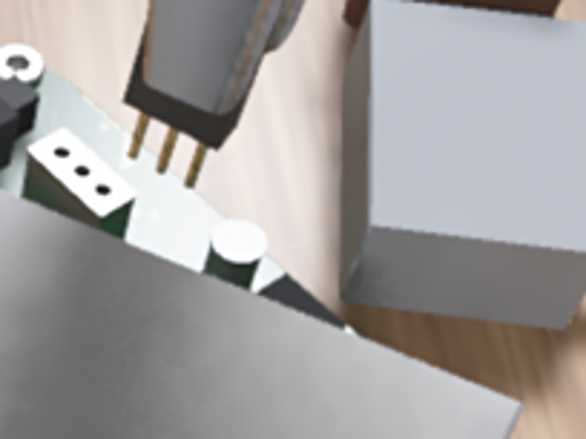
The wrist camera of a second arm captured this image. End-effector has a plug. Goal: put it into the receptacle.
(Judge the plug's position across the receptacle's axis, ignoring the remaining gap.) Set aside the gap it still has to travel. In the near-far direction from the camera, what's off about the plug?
It's too near the camera.

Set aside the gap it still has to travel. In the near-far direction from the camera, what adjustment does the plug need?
Move it farther from the camera.

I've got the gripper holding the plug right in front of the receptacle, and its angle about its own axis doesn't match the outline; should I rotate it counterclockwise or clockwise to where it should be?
Rotate it 19.4° clockwise.

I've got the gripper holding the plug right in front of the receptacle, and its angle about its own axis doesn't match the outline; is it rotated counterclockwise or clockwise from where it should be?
It's rotated 19.4° counterclockwise from where it should be.

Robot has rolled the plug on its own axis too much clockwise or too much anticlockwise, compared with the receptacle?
anticlockwise

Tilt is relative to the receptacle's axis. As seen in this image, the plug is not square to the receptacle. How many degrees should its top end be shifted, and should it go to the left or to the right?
2.8 degrees, to the left

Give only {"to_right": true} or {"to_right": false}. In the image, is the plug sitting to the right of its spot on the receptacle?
{"to_right": true}

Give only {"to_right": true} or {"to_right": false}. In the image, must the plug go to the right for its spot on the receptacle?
{"to_right": false}

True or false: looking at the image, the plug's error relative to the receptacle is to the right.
True
